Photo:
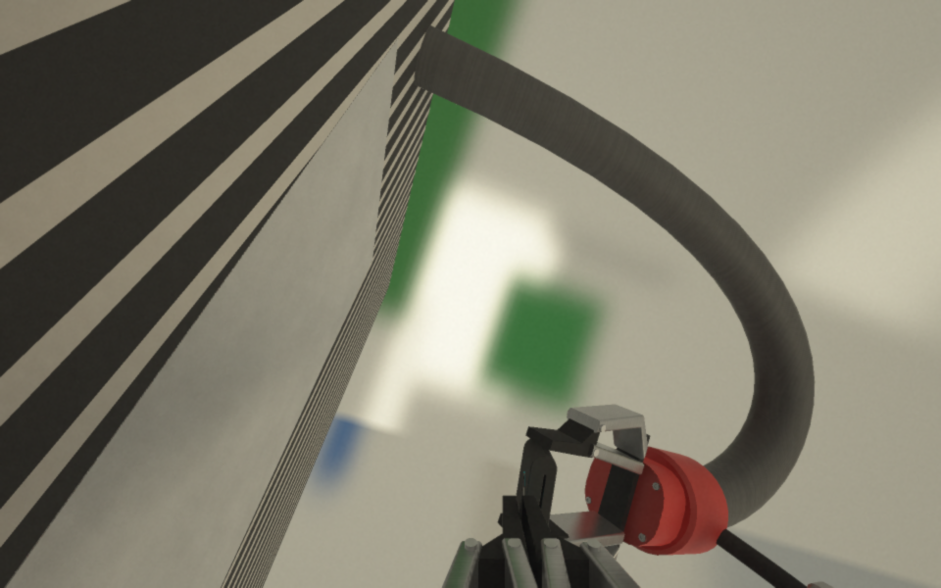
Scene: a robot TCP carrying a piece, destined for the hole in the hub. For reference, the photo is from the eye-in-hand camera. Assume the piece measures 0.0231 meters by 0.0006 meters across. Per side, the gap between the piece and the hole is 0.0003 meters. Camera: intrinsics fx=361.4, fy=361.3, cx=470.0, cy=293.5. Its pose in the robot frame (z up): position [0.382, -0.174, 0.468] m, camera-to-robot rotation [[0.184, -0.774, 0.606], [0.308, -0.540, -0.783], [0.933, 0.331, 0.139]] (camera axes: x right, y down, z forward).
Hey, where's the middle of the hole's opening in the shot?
(541, 496)
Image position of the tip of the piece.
(524, 494)
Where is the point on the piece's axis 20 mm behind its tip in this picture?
(522, 506)
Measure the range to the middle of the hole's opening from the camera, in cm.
23.2 cm
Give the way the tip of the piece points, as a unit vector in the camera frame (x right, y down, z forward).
[0.17, 0.24, 0.95]
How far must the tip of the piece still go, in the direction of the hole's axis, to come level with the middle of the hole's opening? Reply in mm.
2.8 mm
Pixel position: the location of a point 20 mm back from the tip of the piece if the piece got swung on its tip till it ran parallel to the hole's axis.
(529, 516)
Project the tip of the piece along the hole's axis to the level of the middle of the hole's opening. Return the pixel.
(523, 491)
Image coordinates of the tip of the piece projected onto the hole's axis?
(542, 499)
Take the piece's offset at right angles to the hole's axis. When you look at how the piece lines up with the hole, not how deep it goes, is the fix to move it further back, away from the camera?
Yes
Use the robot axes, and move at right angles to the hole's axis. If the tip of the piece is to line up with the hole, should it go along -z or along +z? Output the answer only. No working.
+z
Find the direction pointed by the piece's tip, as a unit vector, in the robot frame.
[0.42, -0.83, 0.37]
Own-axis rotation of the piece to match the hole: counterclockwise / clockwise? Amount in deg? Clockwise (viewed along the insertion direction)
7 degrees clockwise
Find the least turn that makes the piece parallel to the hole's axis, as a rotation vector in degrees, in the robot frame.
[10, 9, 9]
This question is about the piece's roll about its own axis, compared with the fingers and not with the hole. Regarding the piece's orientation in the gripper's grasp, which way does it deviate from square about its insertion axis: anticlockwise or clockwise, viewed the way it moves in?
Clockwise
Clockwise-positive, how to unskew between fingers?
-3°
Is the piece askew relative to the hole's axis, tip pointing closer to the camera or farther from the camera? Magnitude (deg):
16 degrees farther
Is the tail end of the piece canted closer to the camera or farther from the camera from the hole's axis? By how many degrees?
16 degrees closer
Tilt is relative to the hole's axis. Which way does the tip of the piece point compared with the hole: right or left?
Right
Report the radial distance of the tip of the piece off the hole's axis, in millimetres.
10.5
